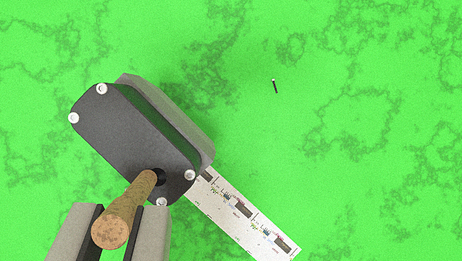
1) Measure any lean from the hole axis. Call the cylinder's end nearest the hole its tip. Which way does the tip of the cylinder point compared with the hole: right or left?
Left
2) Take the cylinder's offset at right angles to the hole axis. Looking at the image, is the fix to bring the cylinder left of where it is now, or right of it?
The fix is to bring it right.
